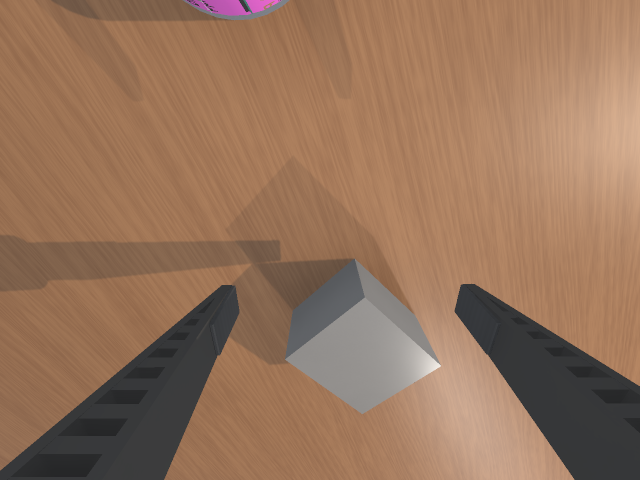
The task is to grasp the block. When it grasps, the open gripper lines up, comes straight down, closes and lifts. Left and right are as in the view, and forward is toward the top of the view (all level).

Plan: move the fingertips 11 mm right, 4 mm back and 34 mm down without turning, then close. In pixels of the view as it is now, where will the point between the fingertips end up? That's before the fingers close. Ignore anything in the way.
(360, 266)

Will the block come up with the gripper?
No

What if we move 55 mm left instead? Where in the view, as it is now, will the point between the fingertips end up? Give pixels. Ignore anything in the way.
(212, 297)
